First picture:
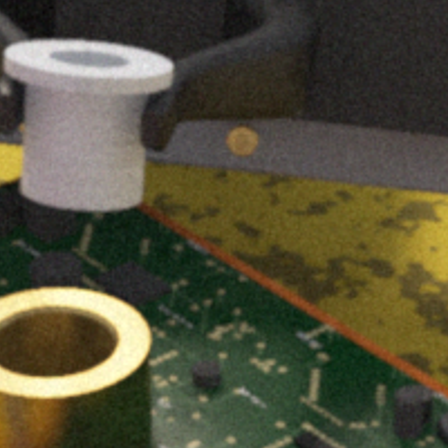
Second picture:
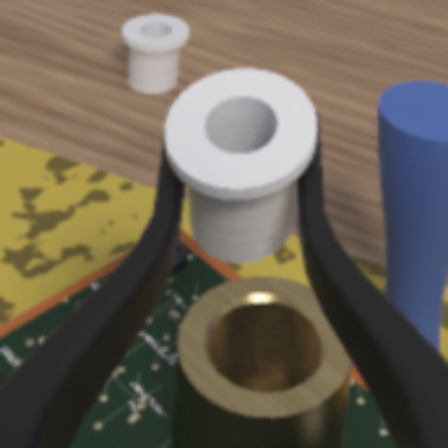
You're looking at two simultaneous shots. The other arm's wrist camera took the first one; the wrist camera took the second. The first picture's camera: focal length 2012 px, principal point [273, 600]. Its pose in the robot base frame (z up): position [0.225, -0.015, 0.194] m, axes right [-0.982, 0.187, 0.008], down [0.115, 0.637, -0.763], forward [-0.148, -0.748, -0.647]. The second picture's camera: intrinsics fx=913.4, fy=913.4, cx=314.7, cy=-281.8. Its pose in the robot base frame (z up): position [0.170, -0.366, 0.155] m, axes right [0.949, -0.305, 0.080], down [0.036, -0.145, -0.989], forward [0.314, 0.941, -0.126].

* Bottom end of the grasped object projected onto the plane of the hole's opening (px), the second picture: [232, 348]
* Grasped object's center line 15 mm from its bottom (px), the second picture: [241, 136]
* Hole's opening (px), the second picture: [265, 340]
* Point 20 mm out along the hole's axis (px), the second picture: [275, 218]
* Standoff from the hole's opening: 0.022 m
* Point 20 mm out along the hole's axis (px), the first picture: [42, 210]
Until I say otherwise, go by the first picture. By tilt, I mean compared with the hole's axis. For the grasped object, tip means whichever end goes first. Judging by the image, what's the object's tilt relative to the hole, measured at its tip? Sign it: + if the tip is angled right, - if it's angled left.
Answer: -7°
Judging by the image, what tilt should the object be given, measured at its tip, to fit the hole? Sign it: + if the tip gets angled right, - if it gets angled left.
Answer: 7°
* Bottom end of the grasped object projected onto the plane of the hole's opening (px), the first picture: [89, 335]
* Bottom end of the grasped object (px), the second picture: [242, 213]
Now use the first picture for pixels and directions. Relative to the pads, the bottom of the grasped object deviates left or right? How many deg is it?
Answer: 0°
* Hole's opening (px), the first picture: [52, 340]
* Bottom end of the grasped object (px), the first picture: [81, 193]
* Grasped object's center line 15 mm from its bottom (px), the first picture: [88, 76]
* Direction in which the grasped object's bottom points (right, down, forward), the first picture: [-0.10, 0.89, 0.44]
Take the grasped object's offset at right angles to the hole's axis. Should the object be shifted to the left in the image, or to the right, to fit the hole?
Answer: It should be shifted to the left.
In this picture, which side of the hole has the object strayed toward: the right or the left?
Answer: It has strayed toward the right.
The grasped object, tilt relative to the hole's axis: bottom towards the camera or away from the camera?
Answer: Towards
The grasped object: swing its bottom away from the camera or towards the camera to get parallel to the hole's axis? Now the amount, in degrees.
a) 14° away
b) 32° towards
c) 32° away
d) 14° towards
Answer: a
